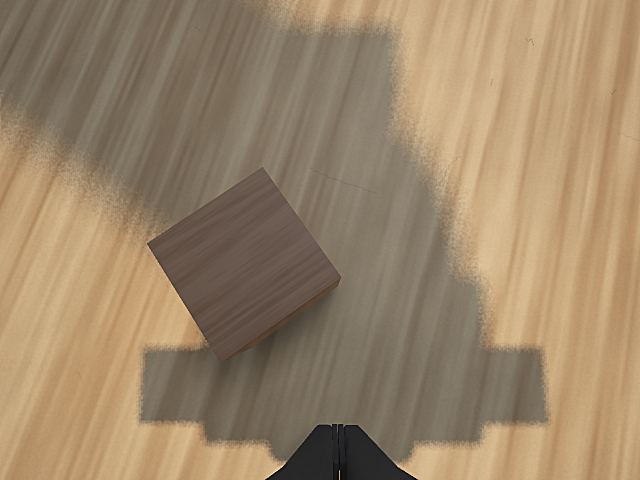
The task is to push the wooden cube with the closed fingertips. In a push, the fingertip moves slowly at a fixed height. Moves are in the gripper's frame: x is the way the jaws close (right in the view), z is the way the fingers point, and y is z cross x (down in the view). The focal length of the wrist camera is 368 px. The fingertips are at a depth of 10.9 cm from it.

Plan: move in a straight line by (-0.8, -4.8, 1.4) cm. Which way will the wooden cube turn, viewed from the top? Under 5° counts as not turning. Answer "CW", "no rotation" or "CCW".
CCW
